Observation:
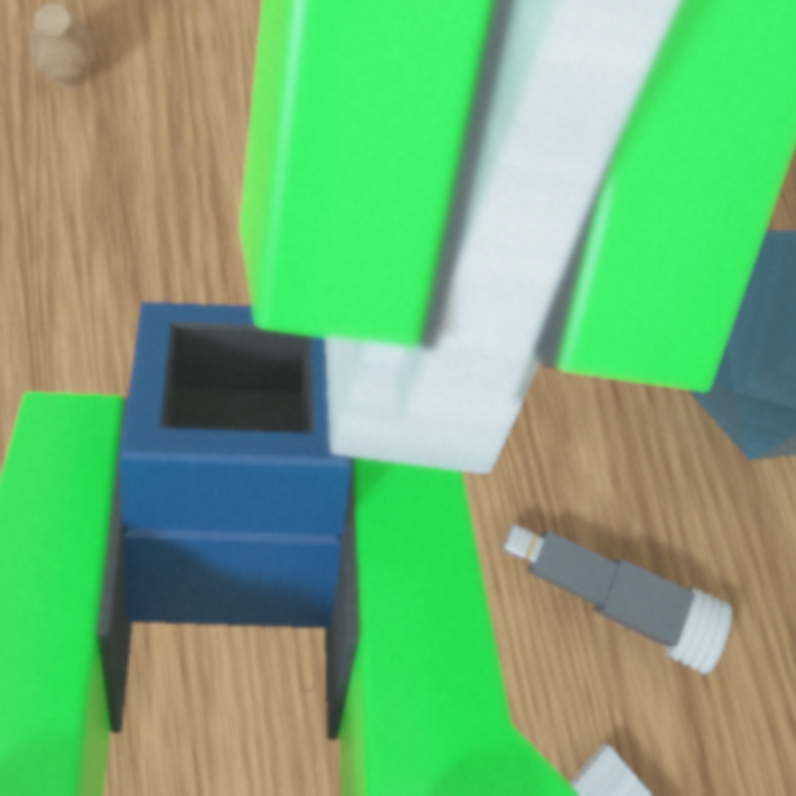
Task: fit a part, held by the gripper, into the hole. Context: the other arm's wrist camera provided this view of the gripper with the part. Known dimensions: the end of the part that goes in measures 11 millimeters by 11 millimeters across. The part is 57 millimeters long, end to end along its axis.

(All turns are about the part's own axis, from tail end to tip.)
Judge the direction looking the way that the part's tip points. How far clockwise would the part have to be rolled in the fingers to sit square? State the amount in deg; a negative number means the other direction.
0

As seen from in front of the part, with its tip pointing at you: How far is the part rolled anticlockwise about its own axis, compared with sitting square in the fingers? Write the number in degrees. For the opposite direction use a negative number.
0

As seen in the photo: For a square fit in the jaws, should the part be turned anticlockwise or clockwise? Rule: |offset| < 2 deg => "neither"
neither
